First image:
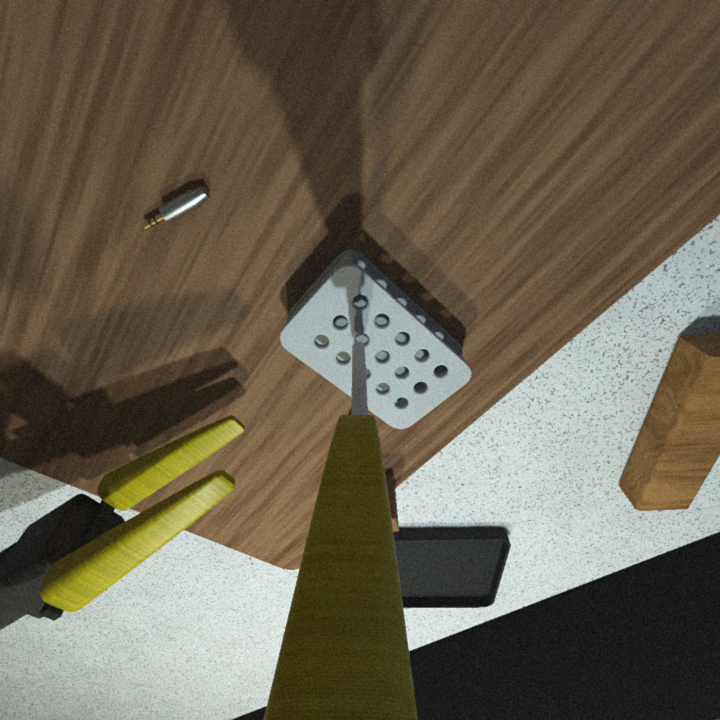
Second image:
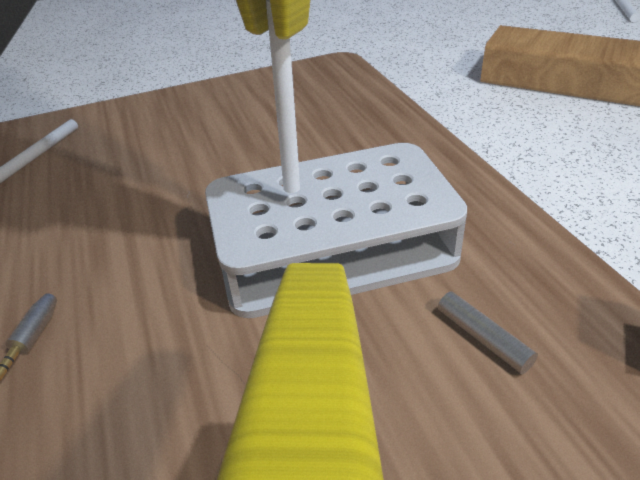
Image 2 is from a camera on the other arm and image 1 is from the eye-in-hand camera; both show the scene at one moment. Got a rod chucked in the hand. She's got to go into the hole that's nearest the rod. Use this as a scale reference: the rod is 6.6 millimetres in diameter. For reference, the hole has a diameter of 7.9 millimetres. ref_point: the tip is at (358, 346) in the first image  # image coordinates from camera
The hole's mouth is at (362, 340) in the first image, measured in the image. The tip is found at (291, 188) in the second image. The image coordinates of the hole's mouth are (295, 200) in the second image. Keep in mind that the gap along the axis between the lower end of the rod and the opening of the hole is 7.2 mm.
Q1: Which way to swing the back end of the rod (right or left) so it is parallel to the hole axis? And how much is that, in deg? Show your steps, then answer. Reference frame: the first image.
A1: Tip at (358, 346)
50 mm back along its center line: (359, 409)
If it were straight, that would be at (356, 408)
The difference has a component of 2.8 px right
At about 2.48 px/mm, that's 2.8 / 2.48 = 1.1 mm
Its back end leans asin(1.1 / 50) = 1° that way, so its tip points left
=> 1 deg left
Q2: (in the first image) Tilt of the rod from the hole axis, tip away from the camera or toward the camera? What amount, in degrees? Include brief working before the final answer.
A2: If it were straight, the rod would be seen about 30° from end-on
It's seen about 30° from end-on
Its back end leans 30 - 30 = 0°
=> 0 deg
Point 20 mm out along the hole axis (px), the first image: (361, 359)
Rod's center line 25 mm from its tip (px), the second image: (287, 131)
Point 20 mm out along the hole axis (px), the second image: (291, 158)
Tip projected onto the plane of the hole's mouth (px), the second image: (293, 202)
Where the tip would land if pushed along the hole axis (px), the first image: (358, 340)
